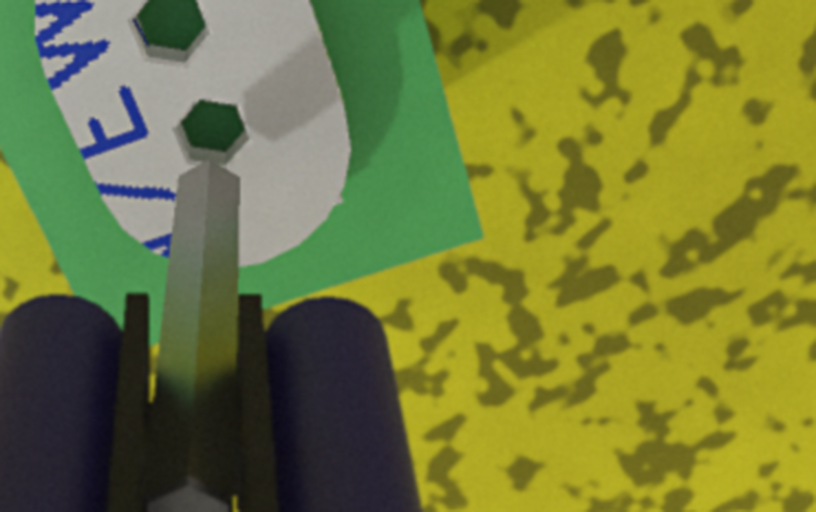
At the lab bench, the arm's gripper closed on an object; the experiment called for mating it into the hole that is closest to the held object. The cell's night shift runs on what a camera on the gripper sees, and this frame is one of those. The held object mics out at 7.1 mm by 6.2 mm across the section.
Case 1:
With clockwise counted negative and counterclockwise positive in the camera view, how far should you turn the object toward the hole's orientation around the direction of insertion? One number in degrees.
+21.5°
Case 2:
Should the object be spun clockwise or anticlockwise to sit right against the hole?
anticlockwise
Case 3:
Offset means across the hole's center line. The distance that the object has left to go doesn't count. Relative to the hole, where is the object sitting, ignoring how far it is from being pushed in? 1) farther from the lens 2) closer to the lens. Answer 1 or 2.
1
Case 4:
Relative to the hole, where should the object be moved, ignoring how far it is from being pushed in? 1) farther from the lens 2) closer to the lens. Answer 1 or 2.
2
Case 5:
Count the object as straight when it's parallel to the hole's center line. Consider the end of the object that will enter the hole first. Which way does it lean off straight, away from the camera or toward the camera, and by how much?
Away from the camera, 2.2°
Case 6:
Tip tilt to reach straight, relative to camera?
2.2° toward the camera.
